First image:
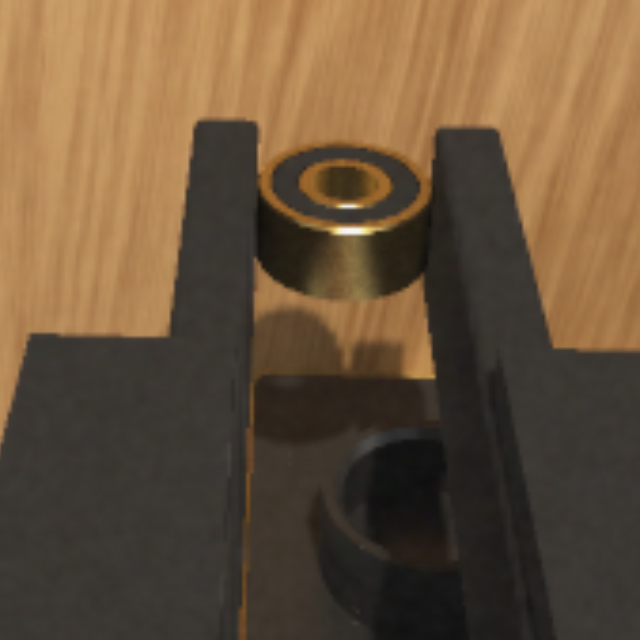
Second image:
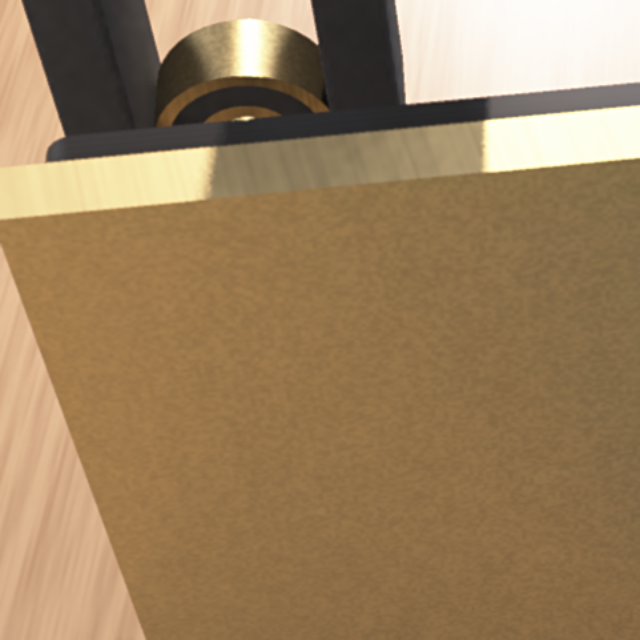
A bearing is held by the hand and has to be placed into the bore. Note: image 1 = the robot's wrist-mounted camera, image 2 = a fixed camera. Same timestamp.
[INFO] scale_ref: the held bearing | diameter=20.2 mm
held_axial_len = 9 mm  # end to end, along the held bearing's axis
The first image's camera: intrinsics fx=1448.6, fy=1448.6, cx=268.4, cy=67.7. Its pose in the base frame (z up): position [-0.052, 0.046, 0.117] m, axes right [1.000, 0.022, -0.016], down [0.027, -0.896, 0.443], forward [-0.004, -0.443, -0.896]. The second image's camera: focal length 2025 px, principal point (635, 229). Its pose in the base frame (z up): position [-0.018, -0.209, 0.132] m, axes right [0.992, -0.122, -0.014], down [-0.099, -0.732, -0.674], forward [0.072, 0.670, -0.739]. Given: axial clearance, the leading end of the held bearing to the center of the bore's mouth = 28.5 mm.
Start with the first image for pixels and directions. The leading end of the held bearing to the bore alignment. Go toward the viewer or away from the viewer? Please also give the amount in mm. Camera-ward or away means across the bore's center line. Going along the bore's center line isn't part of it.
toward, 7.1 mm
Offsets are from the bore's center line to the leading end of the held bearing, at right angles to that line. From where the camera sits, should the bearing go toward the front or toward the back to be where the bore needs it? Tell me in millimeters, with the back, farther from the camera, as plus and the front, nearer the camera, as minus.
-7.1 mm
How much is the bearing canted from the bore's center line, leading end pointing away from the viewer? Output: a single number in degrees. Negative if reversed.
0.0
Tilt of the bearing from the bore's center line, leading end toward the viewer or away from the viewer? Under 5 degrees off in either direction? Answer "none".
none
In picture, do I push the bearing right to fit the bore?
Yes
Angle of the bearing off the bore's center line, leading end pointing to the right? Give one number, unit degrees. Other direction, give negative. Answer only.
0.0
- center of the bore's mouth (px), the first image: (429, 490)
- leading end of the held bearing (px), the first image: (341, 250)
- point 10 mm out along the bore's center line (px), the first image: (435, 425)
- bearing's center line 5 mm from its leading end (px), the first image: (343, 214)
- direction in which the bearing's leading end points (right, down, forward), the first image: [-0.02, 0.90, 0.44]
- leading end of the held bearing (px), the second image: (247, 142)
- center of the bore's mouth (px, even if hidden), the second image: (352, 276)
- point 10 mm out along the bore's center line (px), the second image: (349, 202)
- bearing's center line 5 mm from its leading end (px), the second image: (248, 111)
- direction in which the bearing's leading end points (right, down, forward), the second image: [0.12, 0.73, -0.67]
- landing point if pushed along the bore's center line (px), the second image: (246, 341)
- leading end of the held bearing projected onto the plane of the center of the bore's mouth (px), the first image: (331, 441)
